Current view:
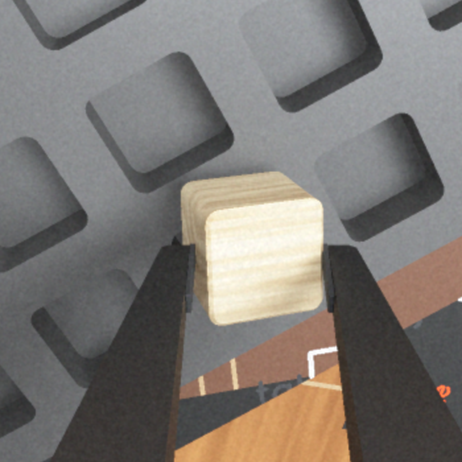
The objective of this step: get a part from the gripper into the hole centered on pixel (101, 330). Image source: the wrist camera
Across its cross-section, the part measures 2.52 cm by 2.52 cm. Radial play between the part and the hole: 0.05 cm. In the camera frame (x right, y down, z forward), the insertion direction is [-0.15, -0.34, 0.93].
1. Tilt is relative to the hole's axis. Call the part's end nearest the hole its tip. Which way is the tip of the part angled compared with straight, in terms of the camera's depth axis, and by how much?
Away from the camera, 4.6°

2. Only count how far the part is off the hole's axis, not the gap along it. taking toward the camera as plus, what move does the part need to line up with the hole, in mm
-25 mm

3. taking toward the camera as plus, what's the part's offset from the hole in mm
+25 mm

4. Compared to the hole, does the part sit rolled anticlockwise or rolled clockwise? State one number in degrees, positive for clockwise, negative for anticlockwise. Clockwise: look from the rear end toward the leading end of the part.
+27.1

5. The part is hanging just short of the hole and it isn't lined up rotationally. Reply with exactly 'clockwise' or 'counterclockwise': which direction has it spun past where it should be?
clockwise

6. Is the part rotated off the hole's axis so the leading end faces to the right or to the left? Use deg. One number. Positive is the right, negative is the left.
-9.6

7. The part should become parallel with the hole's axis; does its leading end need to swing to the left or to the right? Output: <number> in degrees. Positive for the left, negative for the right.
-9.6
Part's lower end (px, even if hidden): (234, 227)
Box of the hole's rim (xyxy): [25, 263, 175, 393]
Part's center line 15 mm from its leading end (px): (255, 250)
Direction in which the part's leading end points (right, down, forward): [-0.31, -0.24, 0.92]
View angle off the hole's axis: 32.1°
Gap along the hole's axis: 5 mm
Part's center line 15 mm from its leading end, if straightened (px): (244, 257)
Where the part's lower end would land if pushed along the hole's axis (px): (232, 219)
